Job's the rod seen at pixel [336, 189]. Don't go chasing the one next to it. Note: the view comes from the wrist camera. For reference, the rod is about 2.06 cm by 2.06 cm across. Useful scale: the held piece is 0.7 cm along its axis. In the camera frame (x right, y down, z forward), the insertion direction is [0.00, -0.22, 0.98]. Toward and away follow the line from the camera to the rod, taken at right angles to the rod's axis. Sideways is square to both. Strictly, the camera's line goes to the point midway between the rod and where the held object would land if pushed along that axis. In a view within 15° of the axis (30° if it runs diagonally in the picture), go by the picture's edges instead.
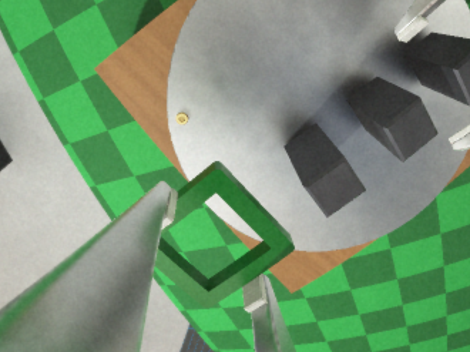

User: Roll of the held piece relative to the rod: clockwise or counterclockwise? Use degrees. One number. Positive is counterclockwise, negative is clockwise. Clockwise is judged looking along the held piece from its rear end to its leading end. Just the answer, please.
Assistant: 4

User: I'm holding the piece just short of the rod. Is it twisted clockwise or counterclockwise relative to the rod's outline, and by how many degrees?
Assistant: Counterclockwise, 4 degrees.

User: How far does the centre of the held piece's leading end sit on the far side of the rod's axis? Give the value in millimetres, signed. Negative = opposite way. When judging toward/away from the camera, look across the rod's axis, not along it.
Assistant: -25.3

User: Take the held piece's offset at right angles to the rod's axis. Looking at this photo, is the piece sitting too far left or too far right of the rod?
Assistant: It's sitting too far left.

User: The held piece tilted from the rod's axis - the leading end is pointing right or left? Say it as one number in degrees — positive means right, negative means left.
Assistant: -1

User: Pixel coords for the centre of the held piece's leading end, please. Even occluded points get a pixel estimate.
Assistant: (211, 234)

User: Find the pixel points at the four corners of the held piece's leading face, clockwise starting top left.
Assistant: (129, 228), (217, 158), (292, 236), (207, 296)

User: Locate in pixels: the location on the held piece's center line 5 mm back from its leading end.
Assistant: (212, 243)

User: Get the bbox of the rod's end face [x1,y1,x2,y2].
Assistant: [307, 161, 363, 215]

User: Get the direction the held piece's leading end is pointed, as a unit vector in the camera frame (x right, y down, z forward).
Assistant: [-0.01, -0.17, 0.99]

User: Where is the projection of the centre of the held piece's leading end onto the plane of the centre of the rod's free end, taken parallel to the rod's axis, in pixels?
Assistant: (211, 175)

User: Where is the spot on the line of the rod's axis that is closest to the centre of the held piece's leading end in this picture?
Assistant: (372, 246)

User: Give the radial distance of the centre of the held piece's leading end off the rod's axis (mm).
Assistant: 51.8
